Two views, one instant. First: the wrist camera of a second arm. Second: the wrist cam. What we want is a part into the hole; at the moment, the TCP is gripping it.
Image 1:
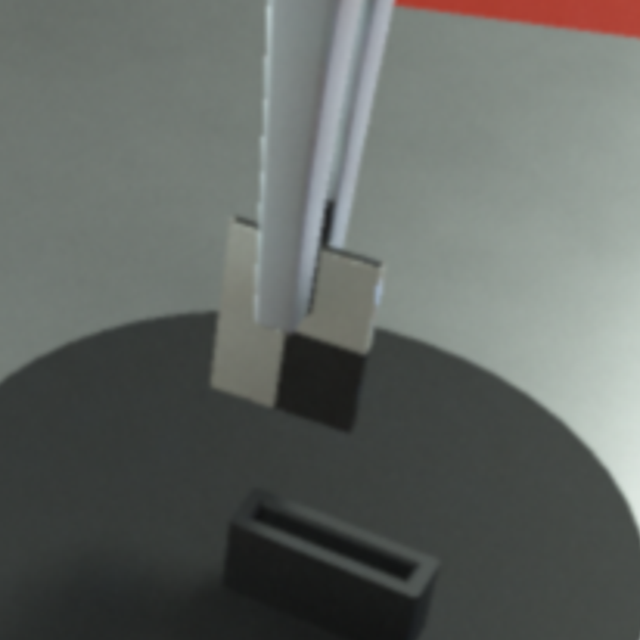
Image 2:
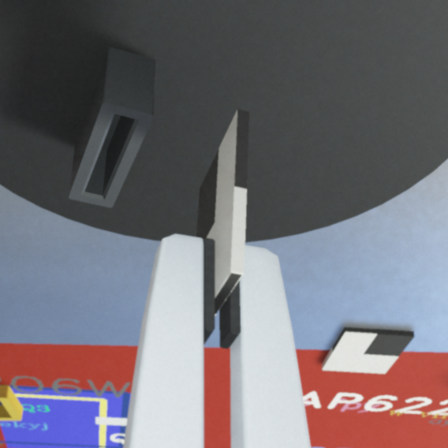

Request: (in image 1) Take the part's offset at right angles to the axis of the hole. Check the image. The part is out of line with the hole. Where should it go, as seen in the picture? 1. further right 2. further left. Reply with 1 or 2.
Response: 1
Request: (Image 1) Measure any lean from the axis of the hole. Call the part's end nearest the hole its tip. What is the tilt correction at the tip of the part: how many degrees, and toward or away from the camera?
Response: 2° toward the camera
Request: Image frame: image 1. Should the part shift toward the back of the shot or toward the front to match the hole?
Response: Toward the front
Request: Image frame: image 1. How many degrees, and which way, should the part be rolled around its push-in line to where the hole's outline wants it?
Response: 4° clockwise.
